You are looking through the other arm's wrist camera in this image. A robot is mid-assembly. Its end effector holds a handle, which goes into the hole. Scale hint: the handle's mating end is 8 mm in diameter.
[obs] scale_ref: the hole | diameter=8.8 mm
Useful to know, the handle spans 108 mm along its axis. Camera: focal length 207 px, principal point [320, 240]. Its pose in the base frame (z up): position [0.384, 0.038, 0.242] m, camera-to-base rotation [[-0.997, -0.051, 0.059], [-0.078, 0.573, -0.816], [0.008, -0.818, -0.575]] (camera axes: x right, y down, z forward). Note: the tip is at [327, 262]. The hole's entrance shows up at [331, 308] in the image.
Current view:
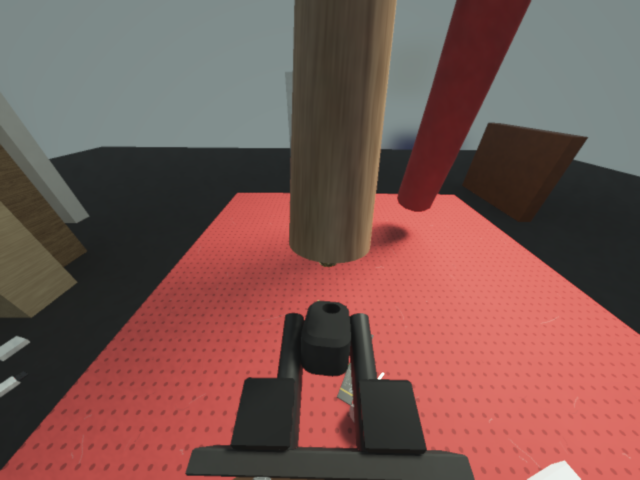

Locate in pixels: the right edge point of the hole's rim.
[340, 308]

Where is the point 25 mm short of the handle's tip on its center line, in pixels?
[331, 206]

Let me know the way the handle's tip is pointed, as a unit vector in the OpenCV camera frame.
[-0.04, 0.90, 0.44]

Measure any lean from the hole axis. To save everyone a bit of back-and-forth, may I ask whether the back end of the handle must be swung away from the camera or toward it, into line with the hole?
Away

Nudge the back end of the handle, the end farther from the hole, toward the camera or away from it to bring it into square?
Away from it

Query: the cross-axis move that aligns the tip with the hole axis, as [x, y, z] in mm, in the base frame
[-2.6, -4.9, -1.8]

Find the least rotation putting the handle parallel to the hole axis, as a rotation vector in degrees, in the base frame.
[11, 1, 0]

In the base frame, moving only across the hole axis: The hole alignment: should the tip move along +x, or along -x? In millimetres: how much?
2.6 mm -x

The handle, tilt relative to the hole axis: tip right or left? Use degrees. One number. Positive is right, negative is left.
-1

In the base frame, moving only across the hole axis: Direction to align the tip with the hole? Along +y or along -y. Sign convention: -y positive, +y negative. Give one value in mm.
4.9

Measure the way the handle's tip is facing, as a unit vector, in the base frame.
[0.02, 0.16, -0.99]

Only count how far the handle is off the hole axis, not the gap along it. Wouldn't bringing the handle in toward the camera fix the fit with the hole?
No
